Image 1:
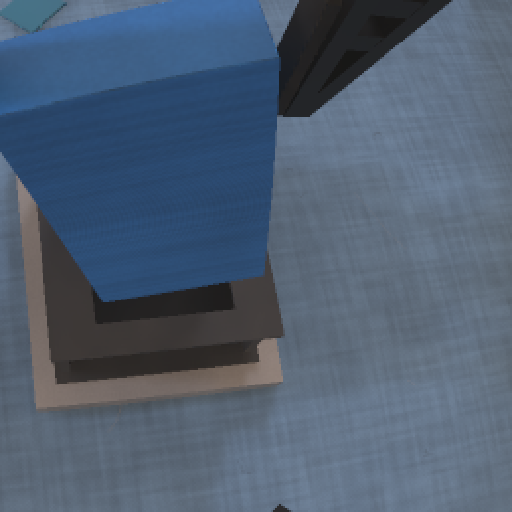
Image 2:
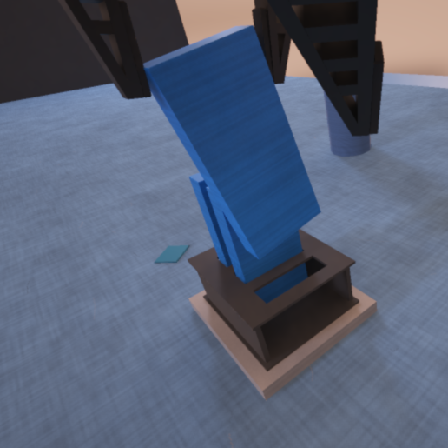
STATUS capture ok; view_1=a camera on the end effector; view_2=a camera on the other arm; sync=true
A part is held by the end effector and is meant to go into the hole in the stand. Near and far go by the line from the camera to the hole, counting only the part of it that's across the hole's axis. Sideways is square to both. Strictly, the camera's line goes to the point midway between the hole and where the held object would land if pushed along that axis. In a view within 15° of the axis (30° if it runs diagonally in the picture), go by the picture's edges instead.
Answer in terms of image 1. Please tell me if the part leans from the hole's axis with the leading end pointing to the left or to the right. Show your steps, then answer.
Leading end at (179, 264)
50 mm back along its center line: (154, 170)
If it were straight, that would be at (211, 160)
The difference has a component of 51.3 px to the left
At about 5.7 px/mm, that's 51.3 / 5.7 = 9.0 mm
Its tail end leans asin(9.0 / 50) = 10° that way, so its leading end points to the right
Answer: right

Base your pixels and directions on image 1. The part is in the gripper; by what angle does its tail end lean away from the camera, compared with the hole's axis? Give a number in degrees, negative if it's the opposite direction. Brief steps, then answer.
Leading end at (179, 264)
50 mm back along its center line: (154, 170)
If it were straight, that would be at (211, 160)
The difference has a component of 22.8 px nearer to the camera
At about 4.89 px/mm, that's 22.8 / 4.89 = 4.7 mm
Its tail end leans asin(4.7 / 50) = 5° that way, so its leading end points further from the camera
Answer: -5

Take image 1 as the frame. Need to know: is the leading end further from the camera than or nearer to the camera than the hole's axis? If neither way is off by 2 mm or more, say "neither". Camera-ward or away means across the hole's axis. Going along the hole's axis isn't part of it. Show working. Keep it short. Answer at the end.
Image 1: leading end at (179, 264), hole at (163, 293)
Image 2: leading end at (284, 230), hole at (291, 277)
Let g be the gap along the axis, d the offset away from image 1's camera, and s the offset to the right in image 1
s ≈ 1.8 mm
In image 1 it looks 7.7 mm out along the axis: 0.34 g + 0.94 d - 0.01 s = 7.7
In image 2 it looks 23.4 mm out along the axis: 0.78 g + 0.62 d + 0.02 s = 23.4
Solving: g = 32.9 mm, d = -3.7 mm
Answer: nearer
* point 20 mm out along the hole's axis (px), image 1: (170, 268)
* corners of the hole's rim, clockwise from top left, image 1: (90, 276), (227, 262), (236, 309), (95, 324)
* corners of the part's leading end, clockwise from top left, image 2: (245, 249), (306, 204), (321, 212), (259, 260)
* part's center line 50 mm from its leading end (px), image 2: (241, 140)
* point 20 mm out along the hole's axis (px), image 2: (284, 248)
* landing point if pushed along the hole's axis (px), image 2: (295, 280)
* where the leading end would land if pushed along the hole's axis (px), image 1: (165, 306)

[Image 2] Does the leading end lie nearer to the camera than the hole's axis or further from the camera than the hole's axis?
nearer

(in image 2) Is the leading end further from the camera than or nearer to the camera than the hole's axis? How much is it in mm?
nearer, 3.6 mm
